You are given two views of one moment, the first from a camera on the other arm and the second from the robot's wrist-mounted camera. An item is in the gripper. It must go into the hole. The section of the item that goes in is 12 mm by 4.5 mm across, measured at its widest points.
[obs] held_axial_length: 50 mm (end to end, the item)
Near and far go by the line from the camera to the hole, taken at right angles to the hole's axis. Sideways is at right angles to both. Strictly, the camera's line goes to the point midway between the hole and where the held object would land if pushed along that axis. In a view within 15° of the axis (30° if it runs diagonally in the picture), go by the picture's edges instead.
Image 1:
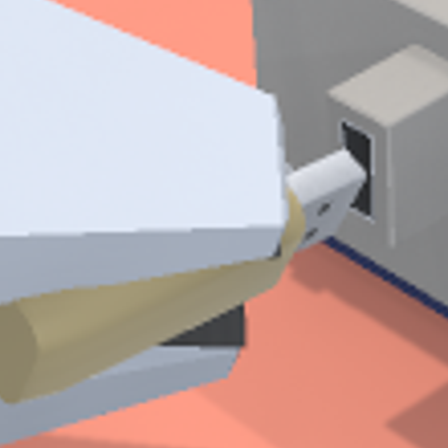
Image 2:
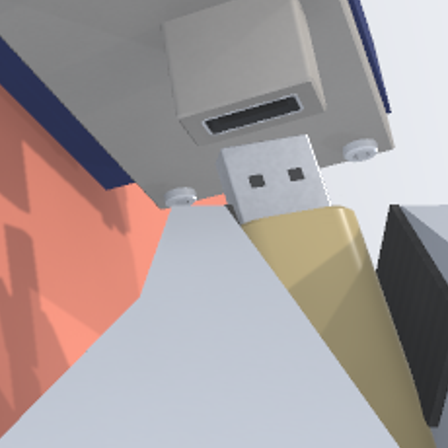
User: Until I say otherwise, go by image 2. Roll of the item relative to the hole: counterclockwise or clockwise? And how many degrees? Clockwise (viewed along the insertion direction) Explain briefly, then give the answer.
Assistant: Across its tip, its midline runs from (217, 155) to (303, 140)
Matched to the hole, that would run from (218, 163) to (304, 132)
So it's rolled about 25° clockwise
Answer: 25° clockwise
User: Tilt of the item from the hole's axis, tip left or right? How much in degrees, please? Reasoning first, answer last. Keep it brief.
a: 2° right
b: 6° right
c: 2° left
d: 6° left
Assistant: Tip at (260, 148)
20 mm back along its center line: (304, 284)
If it were straight, that would be at (289, 288)
The difference has a component of 15.9 px right
At about 8.11 px/mm, that's 15.9 / 8.11 = 2.0 mm
Its back end leans asin(2.0 / 20) = 6° that way, so its tip points left
Answer: d
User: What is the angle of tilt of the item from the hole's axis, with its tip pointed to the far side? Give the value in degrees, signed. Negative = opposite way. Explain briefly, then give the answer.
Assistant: If it were straight, the item would be seen about 65° from end-on
It's seen about 65° from end-on
Its back end leans 65 - 65 = 0°
Answer: 0
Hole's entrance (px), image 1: (358, 171)
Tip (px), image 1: (340, 191)
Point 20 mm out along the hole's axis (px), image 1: (233, 242)
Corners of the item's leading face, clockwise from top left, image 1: (345, 146), (369, 174), (335, 234), (312, 206)
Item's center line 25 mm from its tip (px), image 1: (181, 265)
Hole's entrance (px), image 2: (252, 115)
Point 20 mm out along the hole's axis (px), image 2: (280, 253)
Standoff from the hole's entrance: 4.3 mm
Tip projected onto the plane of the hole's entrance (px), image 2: (254, 119)
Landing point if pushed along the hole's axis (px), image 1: (366, 175)
